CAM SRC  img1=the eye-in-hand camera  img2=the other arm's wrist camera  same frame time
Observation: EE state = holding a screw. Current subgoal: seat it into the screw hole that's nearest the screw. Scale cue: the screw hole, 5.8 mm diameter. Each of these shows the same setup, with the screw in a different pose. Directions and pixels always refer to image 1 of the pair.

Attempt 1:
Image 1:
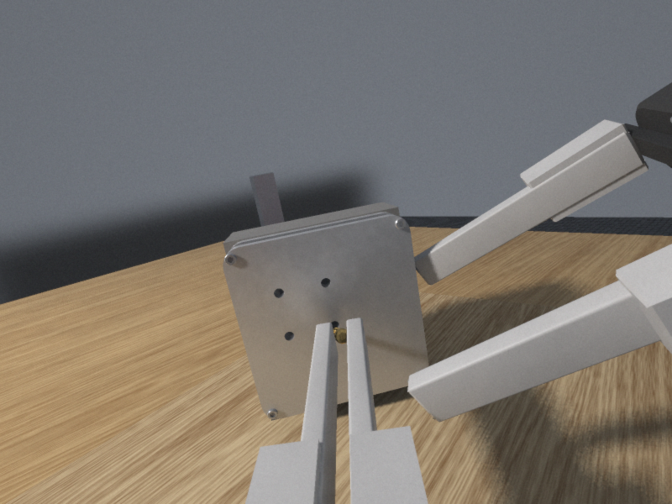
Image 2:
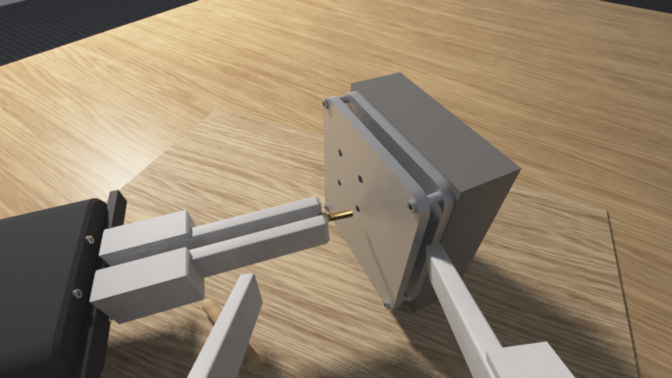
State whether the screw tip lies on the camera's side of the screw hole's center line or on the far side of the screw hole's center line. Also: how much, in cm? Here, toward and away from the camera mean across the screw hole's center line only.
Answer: Far side, 0.17 cm
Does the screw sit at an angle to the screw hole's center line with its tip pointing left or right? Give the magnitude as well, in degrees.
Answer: Left, 6°
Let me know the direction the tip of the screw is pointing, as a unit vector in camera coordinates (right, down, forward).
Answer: [-0.15, 0.12, 0.98]
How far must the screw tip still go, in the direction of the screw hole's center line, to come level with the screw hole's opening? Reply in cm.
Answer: 0.49 cm

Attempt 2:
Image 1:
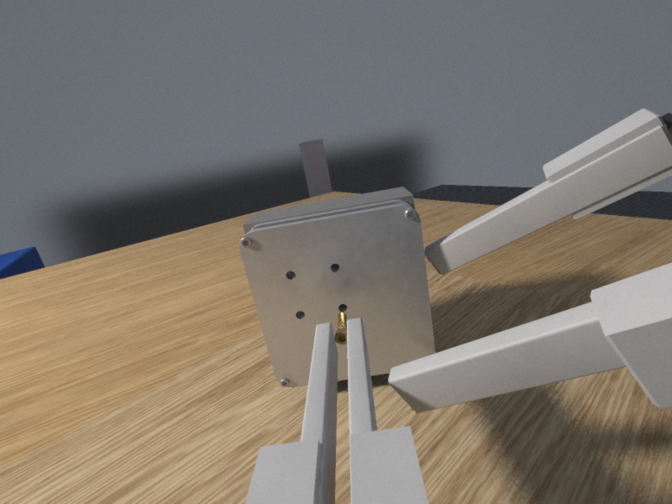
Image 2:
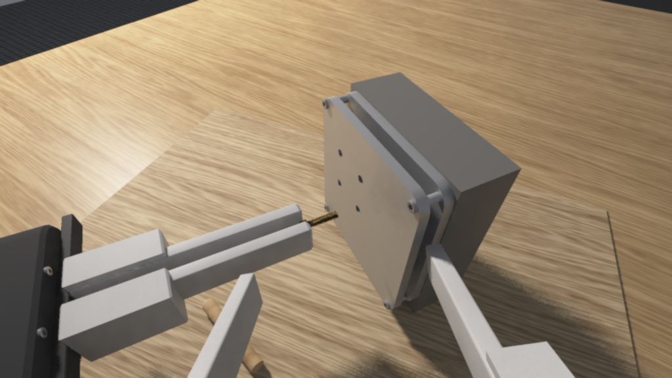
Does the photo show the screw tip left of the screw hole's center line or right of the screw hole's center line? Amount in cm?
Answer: Left, 0.05 cm
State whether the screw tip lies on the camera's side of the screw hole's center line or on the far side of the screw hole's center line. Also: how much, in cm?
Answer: Camera's side, 0.29 cm
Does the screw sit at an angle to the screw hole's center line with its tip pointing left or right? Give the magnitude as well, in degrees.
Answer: 0°
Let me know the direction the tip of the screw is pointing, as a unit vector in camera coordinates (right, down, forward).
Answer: [0.00, -0.31, 0.95]
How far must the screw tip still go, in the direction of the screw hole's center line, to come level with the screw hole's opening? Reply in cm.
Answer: 1.55 cm
